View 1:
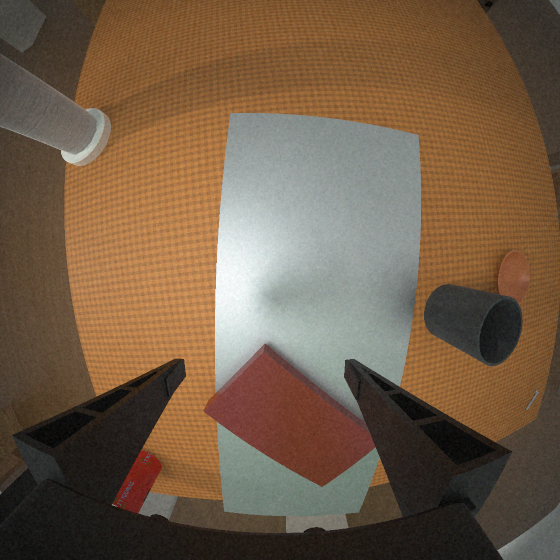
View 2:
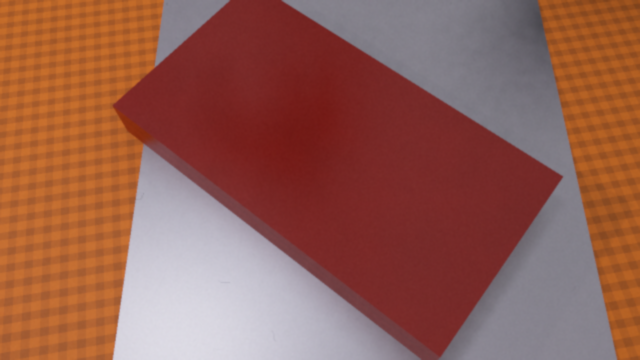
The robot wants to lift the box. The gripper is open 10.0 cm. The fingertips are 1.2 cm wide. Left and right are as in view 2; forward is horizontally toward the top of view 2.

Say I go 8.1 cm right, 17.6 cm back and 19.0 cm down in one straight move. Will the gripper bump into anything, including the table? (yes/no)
yes
